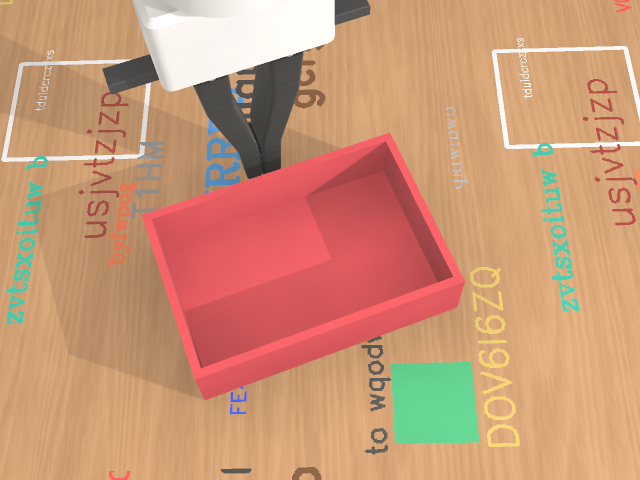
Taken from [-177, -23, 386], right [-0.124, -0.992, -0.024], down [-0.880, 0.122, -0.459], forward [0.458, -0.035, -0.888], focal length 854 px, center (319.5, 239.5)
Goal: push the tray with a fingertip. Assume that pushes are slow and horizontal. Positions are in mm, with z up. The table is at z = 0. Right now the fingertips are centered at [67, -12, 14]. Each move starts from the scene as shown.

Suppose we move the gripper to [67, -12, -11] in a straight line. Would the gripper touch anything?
Yes.

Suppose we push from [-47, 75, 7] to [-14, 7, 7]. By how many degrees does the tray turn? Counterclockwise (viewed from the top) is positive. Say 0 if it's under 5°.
0

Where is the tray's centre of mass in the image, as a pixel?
[301, 266]
